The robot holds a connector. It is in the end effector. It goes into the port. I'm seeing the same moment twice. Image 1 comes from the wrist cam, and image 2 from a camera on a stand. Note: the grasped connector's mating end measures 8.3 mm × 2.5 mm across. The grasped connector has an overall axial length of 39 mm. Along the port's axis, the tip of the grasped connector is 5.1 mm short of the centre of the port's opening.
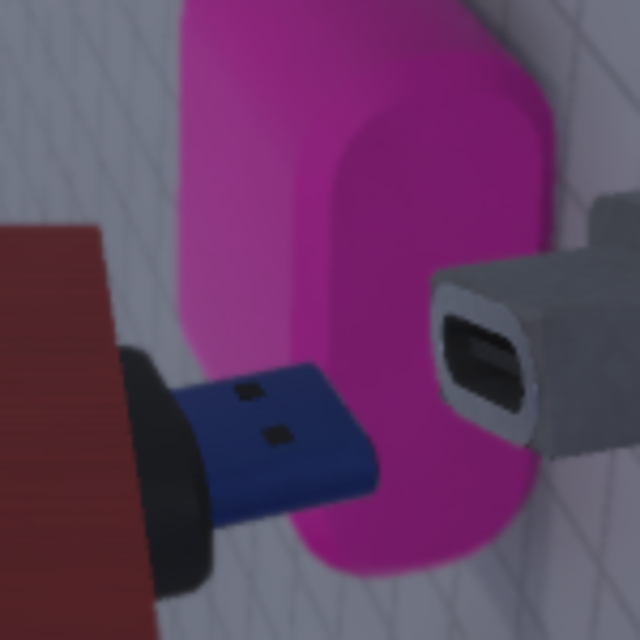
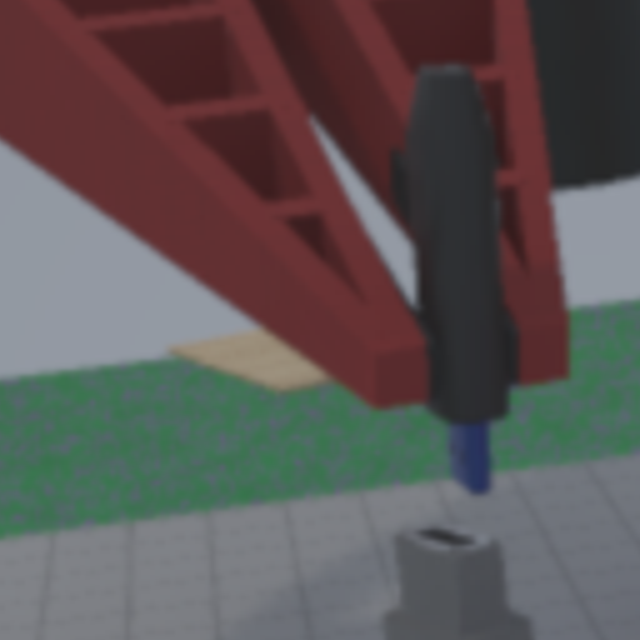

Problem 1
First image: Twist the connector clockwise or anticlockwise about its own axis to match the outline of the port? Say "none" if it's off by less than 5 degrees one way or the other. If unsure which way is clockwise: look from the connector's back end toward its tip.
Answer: Anticlockwise
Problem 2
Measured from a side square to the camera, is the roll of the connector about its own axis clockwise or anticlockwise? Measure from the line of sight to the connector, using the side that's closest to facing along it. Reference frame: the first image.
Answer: Clockwise
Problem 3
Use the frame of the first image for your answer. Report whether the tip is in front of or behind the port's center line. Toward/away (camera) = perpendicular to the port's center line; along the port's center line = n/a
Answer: Behind
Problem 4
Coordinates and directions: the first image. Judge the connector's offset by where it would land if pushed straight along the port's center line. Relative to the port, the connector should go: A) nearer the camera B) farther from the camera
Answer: A
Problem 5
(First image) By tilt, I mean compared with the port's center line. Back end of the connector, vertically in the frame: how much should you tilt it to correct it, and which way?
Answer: 2.4°, up
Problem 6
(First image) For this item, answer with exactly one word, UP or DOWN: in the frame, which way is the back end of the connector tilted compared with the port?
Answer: DOWN
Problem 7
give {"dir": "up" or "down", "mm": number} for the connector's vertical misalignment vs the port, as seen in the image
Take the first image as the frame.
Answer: {"dir": "down", "mm": 2}
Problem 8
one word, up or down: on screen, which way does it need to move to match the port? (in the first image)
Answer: up
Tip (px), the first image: (345, 425)
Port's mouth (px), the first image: (482, 361)
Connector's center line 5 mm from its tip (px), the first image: (223, 451)
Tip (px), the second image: (471, 485)
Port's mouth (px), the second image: (446, 537)
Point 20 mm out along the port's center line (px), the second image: (422, 331)
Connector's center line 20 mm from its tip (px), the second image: (458, 274)
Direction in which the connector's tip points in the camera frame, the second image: [0.04, 0.96, 0.27]
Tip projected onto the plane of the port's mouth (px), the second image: (477, 536)
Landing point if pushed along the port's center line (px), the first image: (466, 405)
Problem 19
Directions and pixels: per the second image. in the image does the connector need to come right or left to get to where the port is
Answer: left
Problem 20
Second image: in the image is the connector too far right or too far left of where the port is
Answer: too far right
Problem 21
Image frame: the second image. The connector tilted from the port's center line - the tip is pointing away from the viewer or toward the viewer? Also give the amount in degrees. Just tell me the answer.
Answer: 0.5 degrees toward
